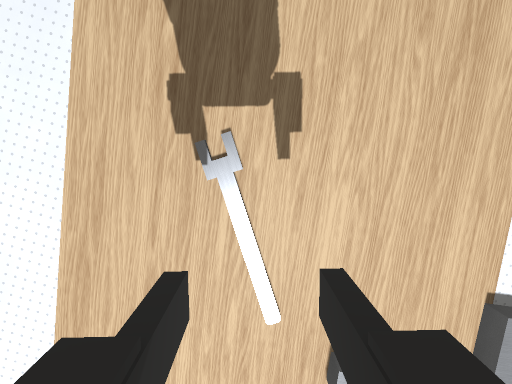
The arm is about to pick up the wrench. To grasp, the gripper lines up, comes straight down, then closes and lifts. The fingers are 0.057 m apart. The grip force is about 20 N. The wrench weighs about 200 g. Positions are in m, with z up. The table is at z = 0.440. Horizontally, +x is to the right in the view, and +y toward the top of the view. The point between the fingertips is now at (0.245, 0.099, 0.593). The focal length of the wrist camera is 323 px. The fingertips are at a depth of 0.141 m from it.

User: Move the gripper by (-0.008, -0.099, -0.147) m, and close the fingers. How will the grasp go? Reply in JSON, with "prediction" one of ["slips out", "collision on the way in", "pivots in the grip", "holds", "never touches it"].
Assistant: {"prediction": "collision on the way in"}
